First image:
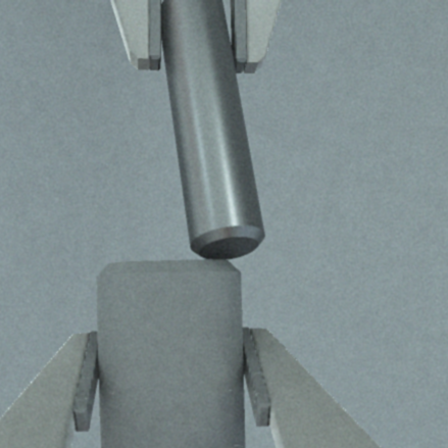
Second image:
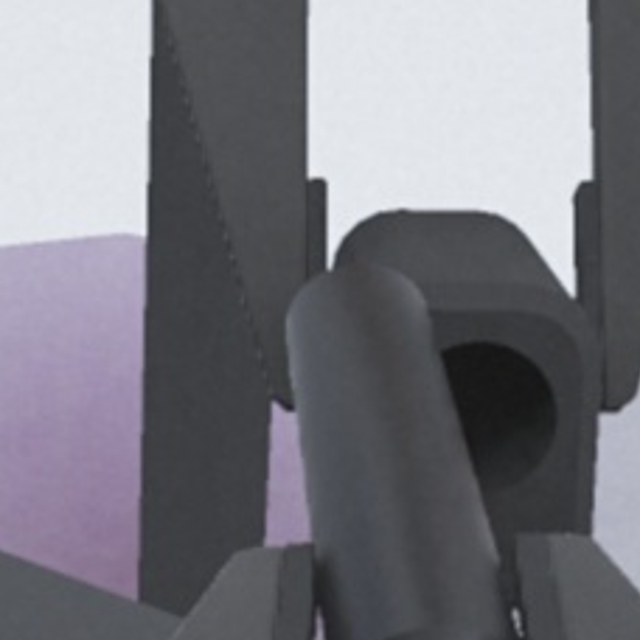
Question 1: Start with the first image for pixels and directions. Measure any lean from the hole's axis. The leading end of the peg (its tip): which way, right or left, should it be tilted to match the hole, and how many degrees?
Left, 6°
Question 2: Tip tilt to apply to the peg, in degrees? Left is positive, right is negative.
+6°
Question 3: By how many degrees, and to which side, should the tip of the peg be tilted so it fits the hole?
6° to the left
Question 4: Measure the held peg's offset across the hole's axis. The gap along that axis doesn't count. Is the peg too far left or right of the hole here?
right
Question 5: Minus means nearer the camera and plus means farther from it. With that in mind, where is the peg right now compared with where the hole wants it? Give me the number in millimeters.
-9.7 mm
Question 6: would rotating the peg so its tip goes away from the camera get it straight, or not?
yes
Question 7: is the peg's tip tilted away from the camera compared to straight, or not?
no
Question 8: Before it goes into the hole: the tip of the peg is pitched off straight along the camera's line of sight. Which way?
Toward the lens
